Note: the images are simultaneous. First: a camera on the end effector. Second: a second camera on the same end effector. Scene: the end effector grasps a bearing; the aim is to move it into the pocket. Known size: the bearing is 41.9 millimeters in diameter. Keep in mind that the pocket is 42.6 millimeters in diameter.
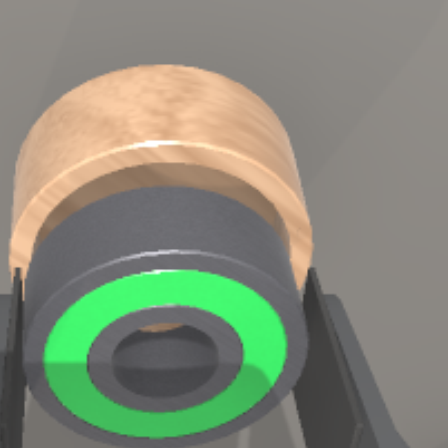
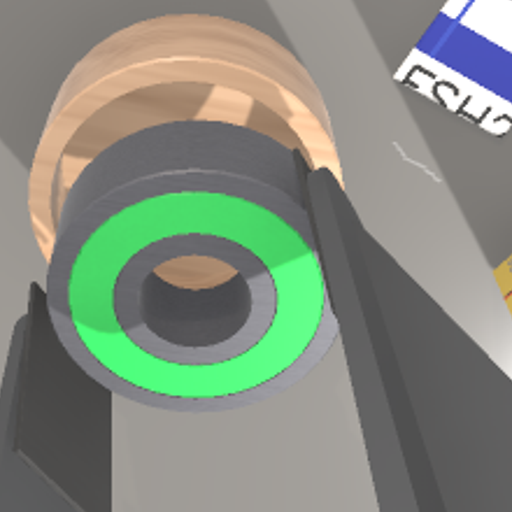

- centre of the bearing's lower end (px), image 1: (157, 295)
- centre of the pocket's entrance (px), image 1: (160, 266)
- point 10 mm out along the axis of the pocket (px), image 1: (163, 310)
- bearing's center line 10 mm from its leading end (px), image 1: (162, 340)
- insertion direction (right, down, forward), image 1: [-0.01, -0.75, 0.66]
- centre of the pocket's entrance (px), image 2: (183, 210)
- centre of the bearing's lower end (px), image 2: (195, 246)
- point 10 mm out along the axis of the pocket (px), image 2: (182, 241)
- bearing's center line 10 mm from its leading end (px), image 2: (194, 284)
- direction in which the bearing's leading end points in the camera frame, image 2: [0.07, -0.59, 0.80]
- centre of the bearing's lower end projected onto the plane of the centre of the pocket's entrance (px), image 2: (196, 218)
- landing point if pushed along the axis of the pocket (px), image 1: (154, 256)
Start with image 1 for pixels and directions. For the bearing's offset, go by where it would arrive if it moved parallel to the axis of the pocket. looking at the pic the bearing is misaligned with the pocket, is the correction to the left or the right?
to the right
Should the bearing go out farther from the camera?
Yes
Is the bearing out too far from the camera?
No
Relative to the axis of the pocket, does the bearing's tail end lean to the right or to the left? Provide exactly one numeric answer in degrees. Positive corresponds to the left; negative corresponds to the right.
-1
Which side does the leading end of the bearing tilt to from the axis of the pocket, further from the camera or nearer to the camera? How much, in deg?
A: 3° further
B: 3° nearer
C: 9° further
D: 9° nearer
A
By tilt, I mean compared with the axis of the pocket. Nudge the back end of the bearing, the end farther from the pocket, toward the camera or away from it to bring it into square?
Away from it
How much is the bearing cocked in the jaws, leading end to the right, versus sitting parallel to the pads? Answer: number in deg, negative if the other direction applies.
-1
